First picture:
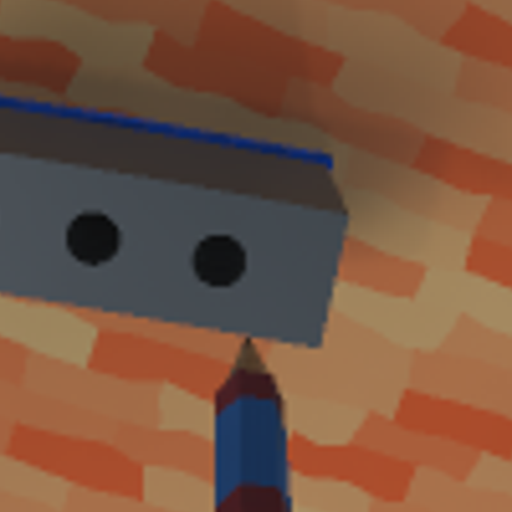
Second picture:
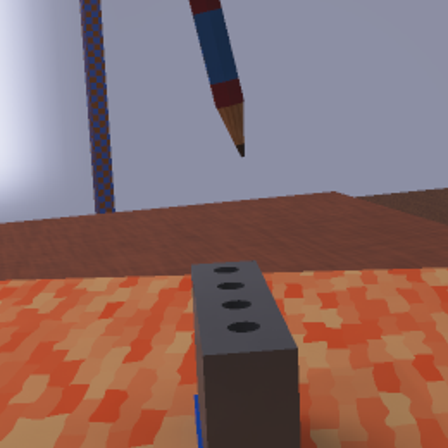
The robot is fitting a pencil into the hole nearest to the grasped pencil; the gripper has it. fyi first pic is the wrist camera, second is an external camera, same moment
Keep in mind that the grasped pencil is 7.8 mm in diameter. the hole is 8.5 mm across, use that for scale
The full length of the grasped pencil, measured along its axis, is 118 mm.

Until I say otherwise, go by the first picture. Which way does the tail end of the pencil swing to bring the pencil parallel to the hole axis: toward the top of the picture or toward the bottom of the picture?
Up
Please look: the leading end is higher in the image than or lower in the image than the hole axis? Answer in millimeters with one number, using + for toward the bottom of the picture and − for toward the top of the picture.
-1
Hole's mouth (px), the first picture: (219, 261)
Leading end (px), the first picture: (248, 341)
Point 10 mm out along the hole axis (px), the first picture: (219, 277)
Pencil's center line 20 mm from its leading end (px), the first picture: (251, 431)
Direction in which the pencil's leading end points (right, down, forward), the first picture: [-0.02, -0.53, 0.85]
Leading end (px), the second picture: (242, 156)
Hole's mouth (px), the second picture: (243, 326)
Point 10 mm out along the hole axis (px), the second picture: (242, 288)
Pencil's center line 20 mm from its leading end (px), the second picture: (222, 74)
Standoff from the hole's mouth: 44 mm
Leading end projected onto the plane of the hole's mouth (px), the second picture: (250, 330)
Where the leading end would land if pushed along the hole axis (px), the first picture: (241, 256)
